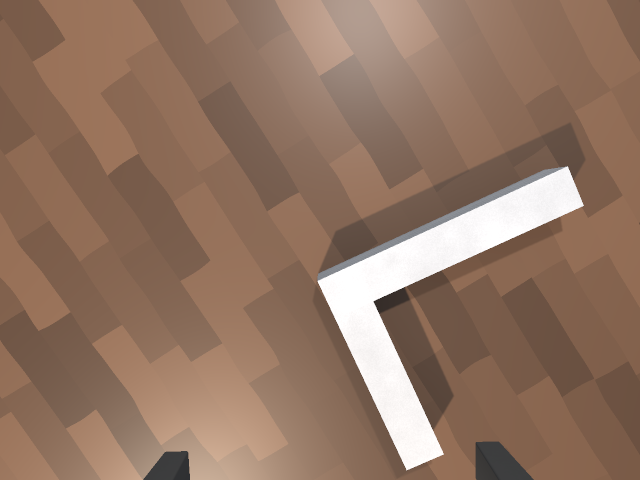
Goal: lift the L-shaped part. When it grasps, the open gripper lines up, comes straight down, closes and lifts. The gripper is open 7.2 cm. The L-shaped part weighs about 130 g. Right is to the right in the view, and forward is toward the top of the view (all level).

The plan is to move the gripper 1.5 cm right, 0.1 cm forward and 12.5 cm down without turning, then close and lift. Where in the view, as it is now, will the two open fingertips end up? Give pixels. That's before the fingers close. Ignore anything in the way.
(289, 322) and (419, 318)

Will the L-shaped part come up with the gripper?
No.
